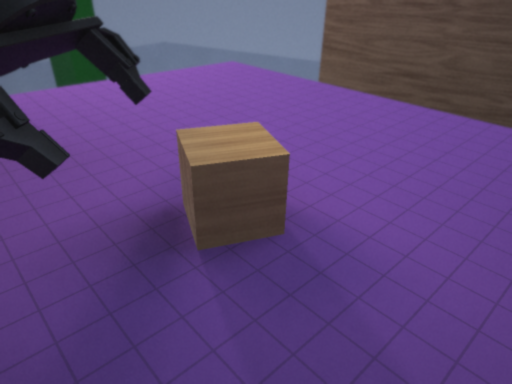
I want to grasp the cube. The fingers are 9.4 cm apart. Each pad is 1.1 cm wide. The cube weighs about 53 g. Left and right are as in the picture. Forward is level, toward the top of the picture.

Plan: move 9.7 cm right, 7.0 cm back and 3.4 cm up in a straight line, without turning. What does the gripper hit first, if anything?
Nothing
